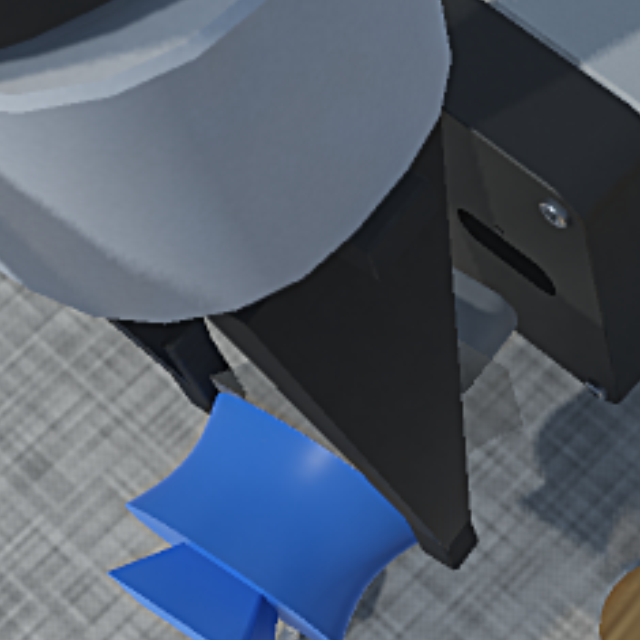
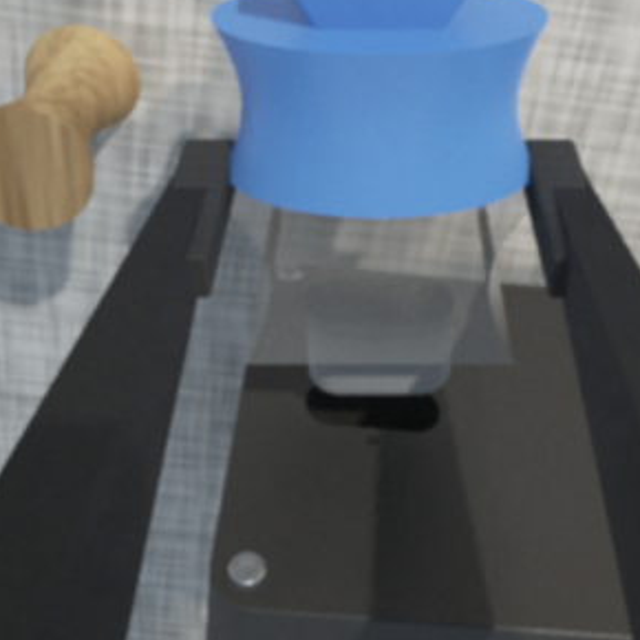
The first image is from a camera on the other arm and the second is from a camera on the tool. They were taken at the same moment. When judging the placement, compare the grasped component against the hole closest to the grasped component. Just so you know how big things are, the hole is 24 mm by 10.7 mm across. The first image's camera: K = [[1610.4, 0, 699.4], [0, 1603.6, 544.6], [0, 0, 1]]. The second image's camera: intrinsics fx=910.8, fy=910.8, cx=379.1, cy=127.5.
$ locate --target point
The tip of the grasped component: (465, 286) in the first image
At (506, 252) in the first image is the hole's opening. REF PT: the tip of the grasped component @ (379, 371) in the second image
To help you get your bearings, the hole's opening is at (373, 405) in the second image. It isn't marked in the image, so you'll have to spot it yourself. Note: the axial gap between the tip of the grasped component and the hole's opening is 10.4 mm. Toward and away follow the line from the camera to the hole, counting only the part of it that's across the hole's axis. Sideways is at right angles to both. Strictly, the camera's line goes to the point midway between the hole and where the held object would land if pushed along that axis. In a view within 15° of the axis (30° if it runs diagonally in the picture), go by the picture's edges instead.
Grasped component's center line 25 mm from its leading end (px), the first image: (380, 392)
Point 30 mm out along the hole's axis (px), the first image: (392, 369)
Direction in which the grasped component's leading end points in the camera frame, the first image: [0.55, -0.79, 0.28]
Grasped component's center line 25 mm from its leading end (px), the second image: (379, 255)
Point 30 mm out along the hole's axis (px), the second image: (394, 270)
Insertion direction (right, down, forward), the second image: [-0.12, 0.87, 0.47]
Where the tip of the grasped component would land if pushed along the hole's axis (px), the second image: (372, 415)
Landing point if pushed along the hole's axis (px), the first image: (504, 246)

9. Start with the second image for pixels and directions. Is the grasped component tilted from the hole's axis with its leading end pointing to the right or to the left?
Right

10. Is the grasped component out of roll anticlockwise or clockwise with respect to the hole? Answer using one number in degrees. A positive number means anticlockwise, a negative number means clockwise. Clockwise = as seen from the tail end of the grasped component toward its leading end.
0

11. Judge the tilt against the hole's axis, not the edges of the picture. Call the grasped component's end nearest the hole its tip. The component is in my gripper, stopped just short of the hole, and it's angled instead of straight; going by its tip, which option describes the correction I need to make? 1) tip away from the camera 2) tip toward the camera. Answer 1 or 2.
2

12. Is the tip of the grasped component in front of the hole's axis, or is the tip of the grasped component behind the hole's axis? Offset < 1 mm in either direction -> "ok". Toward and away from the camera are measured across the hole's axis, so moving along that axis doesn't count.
In front

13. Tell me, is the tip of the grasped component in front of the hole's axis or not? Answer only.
Yes

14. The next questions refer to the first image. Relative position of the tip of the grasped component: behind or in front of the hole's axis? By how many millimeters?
2 mm in front

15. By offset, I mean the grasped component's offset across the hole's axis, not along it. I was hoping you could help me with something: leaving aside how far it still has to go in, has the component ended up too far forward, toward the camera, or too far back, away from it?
forward
